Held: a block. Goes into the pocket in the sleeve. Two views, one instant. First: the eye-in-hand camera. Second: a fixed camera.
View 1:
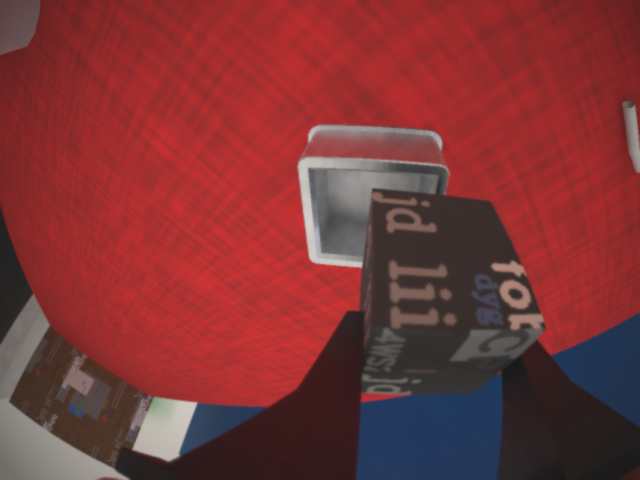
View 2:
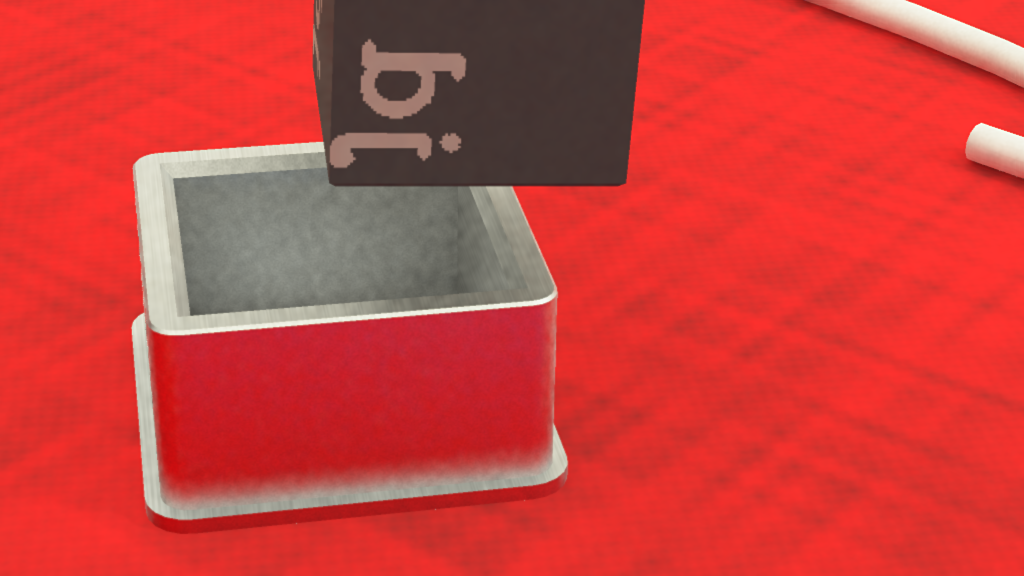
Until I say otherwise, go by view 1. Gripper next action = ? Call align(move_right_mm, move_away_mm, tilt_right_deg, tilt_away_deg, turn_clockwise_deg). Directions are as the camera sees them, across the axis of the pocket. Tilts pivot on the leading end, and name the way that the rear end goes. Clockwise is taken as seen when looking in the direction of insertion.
align(-18.2, 1.1, -3, 0, -3)
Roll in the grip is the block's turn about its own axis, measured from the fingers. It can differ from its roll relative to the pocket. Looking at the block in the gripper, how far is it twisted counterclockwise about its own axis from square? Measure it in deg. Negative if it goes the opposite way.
-1
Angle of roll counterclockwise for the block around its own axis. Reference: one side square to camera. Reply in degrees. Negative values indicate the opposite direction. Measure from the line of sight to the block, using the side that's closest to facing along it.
-21
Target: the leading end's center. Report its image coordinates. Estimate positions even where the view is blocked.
[421, 239]
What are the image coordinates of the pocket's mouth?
[370, 222]
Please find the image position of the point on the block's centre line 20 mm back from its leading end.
[429, 286]
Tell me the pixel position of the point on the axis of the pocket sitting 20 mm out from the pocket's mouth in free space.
[366, 260]
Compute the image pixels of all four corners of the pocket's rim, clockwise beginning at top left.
[312, 171], [433, 179], [415, 263], [320, 255]
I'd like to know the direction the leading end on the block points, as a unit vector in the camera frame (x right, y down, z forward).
[0.13, -0.66, 0.74]
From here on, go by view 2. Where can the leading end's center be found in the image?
[461, 126]
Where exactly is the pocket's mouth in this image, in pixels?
[334, 222]
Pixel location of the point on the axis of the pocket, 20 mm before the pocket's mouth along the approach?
[329, 85]
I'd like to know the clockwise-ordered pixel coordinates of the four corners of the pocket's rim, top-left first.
[172, 167], [457, 147], [512, 282], [190, 309]
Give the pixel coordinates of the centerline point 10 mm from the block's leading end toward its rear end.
[465, 57]
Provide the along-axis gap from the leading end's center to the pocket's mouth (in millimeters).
11.3
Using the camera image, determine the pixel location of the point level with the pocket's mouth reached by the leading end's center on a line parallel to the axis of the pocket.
[461, 201]
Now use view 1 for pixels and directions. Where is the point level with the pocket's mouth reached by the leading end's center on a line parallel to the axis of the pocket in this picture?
[418, 219]
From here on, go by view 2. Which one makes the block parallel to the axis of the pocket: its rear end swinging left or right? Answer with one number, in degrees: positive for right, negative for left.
-3
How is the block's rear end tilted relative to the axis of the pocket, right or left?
Right
